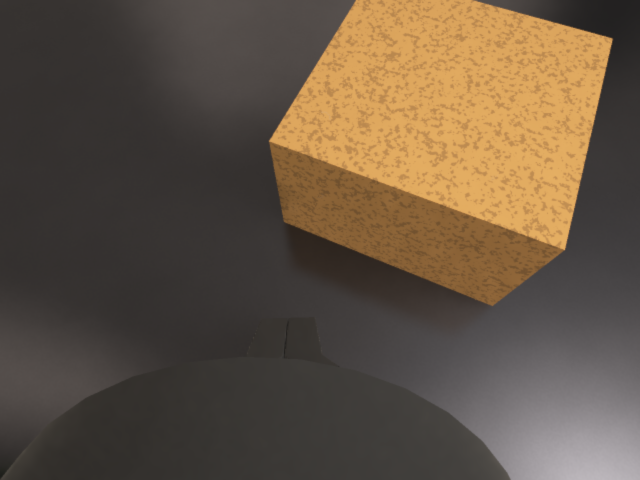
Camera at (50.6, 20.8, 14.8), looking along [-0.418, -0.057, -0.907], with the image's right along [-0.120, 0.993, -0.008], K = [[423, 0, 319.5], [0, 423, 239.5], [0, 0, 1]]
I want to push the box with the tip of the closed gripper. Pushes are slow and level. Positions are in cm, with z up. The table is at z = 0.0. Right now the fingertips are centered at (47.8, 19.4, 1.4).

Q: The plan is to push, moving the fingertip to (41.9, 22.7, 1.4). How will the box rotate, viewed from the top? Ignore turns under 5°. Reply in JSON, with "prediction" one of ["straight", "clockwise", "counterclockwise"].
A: {"prediction": "straight"}

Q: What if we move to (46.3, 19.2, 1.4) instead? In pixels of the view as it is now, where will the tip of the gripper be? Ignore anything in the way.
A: (288, 287)

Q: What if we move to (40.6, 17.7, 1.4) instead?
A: (272, 146)

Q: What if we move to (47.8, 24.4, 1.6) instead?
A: (451, 353)
